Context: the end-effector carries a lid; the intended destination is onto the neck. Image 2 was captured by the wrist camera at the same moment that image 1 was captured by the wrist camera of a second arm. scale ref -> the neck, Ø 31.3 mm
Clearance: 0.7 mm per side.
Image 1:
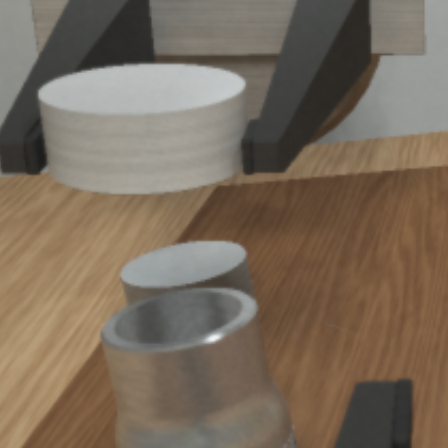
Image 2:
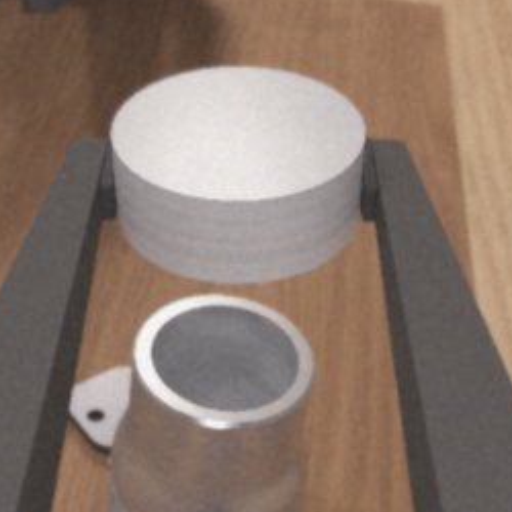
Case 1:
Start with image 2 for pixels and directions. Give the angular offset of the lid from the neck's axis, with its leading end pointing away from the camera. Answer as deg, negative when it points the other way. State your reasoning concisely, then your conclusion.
Leading end at [238, 207]
10 mm back along its center line: [238, 153]
If it were straight, that would be at [246, 154]
The difference has a component of 0.3 px farther from the camera
At about 3.7 px/mm, that's 0.3 / 3.7 = 0.1 mm
Its tail end leans asin(0.1 / 10) = 1° that way, so its leading end points closer to the camera
=> -1

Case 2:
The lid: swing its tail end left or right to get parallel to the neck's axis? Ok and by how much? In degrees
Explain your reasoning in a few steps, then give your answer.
Leading end at [238, 207]
10 mm back along its center line: [238, 153]
If it were straight, that would be at [246, 154]
The difference has a component of 7.8 px left
At about 6.69 px/mm, that's 7.8 / 6.69 = 1.2 mm
Its tail end leans asin(1.2 / 10) = 7° that way, so its leading end points right
=> 7° right
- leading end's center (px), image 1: [151, 164]
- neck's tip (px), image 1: [178, 316]
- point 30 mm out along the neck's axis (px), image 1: [146, 171]
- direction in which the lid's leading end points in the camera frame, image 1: [0.00, 0.89, 0.45]
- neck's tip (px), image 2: [224, 355]
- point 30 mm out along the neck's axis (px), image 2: [245, 214]
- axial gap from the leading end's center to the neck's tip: 31.2 mm
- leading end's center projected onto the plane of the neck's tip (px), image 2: [218, 354]
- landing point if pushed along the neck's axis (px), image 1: [184, 315]

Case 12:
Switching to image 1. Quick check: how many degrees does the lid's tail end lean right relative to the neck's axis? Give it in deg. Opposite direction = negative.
6

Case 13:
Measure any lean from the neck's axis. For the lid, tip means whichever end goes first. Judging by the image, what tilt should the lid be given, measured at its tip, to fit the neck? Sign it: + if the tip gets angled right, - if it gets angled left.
6°
